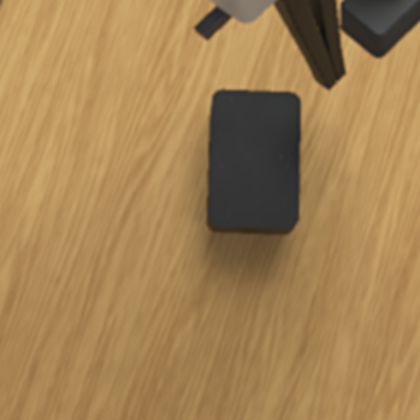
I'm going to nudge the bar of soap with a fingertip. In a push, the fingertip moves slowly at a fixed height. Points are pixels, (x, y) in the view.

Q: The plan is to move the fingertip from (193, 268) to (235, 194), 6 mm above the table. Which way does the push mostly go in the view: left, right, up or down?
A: up

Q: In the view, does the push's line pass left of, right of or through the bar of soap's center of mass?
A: Through it

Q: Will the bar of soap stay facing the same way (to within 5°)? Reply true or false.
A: true
